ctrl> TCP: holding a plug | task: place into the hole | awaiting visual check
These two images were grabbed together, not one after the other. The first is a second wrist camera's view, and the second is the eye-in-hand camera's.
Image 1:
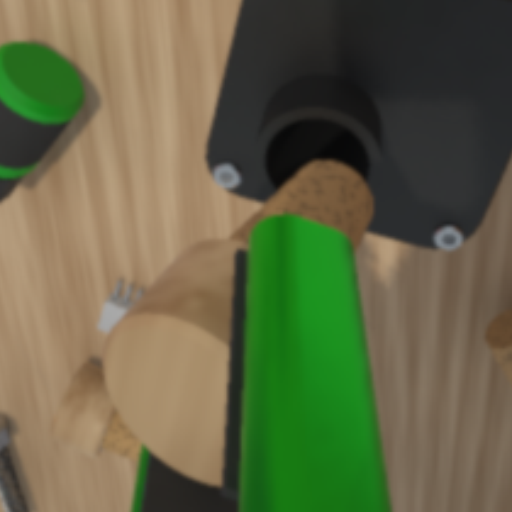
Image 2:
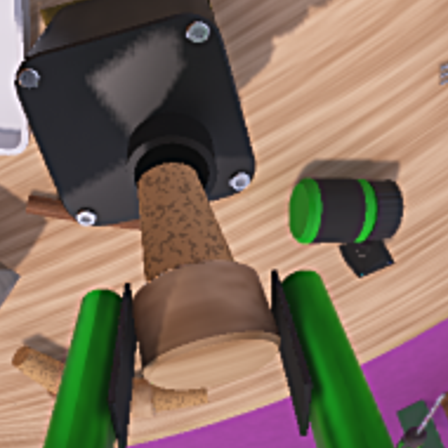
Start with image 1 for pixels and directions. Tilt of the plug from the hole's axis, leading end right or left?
right
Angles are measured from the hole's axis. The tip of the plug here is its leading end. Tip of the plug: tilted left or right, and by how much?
Right by 19°
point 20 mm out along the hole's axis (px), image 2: (173, 224)
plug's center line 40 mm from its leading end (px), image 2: (207, 340)
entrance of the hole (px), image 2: (171, 175)
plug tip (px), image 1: (333, 197)
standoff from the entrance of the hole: 8.6 mm
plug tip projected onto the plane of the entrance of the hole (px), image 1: (336, 168)
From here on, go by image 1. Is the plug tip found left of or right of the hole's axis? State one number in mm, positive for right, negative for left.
3.4
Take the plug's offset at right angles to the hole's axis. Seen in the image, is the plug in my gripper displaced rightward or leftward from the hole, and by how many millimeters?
Rightward, 3.4 mm
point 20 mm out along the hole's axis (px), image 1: (307, 236)
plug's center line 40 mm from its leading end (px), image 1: (209, 373)
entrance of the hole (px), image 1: (316, 164)
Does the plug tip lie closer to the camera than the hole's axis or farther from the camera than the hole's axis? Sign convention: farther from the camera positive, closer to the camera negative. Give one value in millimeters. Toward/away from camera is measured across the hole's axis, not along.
0.4
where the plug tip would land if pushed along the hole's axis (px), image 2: (167, 164)
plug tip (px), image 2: (167, 183)
